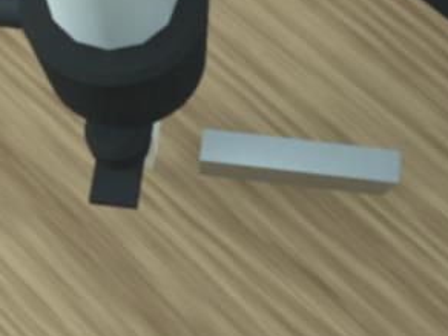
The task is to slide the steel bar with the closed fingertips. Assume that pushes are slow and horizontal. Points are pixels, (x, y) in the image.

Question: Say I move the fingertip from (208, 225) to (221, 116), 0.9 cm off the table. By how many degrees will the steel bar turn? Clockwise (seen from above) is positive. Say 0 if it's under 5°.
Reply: 35
